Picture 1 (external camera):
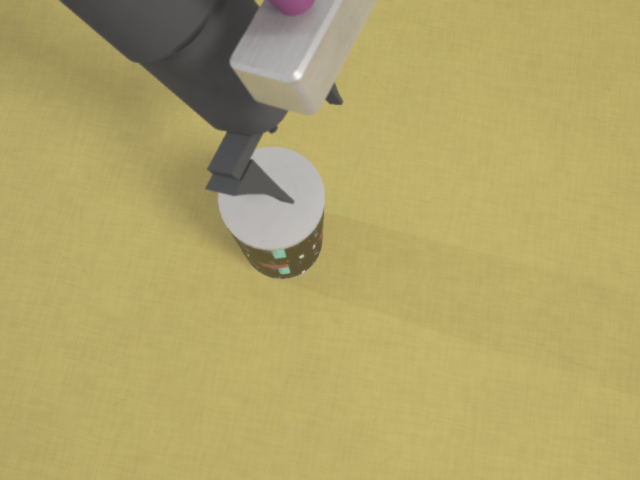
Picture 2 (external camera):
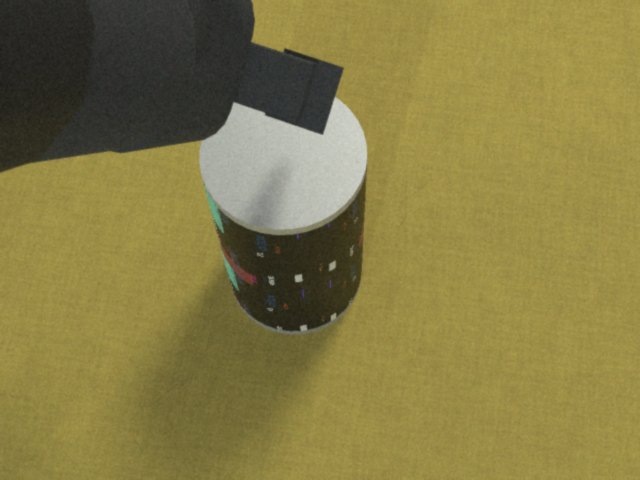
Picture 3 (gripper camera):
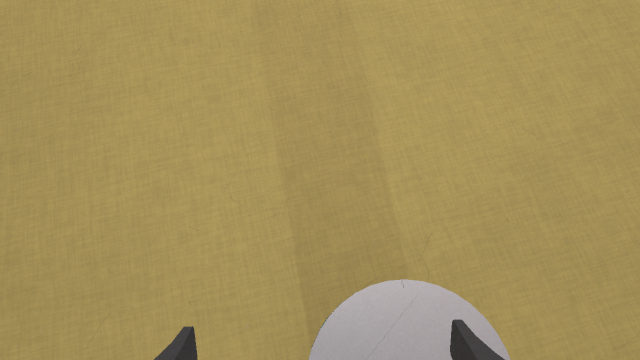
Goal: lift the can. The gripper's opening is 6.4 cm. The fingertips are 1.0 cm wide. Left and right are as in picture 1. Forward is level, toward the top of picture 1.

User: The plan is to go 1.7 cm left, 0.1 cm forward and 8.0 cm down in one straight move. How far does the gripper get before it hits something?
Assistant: About 3.0 cm
